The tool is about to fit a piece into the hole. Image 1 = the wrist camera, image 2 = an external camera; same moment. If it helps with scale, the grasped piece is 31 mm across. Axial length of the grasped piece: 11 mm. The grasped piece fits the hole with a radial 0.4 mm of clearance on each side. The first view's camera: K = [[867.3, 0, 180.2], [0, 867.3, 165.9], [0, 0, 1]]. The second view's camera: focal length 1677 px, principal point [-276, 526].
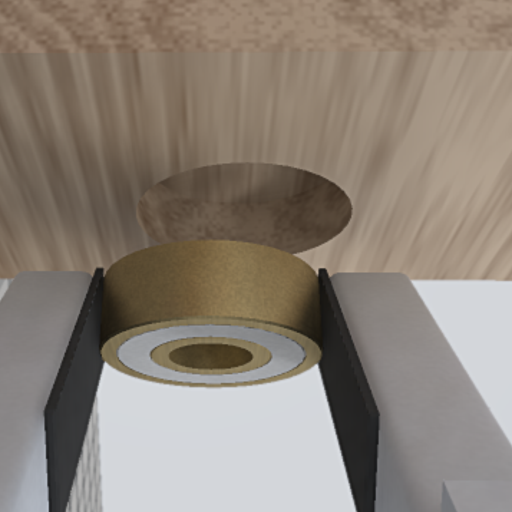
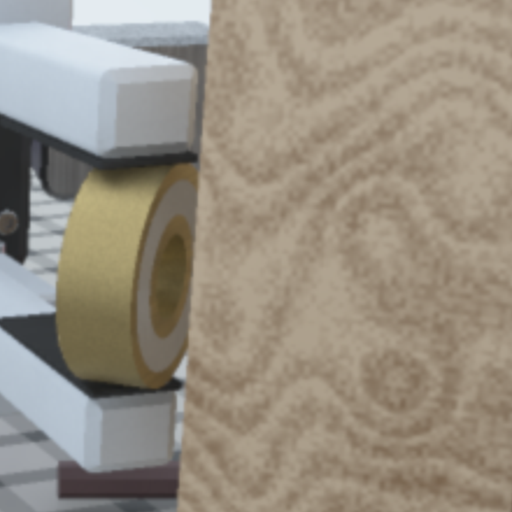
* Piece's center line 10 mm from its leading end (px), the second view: [102, 269]
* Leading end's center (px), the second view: [171, 276]
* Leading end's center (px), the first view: [210, 285]
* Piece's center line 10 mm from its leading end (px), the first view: [210, 352]
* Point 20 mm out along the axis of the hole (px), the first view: [246, 348]
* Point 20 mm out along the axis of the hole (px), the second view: [109, 231]
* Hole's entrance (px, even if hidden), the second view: [251, 244]
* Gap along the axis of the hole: 0.98 cm
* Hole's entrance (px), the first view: [243, 216]
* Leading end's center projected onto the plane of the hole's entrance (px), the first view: [210, 224]
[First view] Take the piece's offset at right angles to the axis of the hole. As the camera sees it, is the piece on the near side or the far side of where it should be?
the far side
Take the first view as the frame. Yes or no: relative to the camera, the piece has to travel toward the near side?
Yes
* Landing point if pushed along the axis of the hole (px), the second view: [242, 284]
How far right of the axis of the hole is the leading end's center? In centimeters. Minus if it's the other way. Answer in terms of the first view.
-0.49
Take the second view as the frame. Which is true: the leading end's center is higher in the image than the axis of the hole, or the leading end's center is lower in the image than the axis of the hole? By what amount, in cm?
0.53 cm lower
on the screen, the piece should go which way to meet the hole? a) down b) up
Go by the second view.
b
